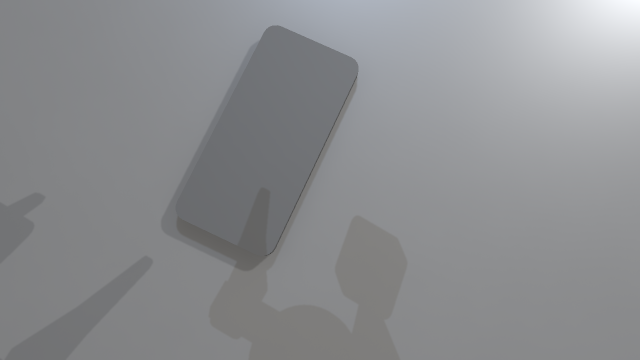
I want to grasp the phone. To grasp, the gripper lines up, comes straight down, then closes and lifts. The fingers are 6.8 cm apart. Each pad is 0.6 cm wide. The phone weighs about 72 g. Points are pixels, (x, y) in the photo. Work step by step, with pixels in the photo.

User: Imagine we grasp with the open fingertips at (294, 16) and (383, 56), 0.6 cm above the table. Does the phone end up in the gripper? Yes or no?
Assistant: Way in: clear.
Between the pads: nothing. They close 0.8 cm to the side of it.
Answer: No
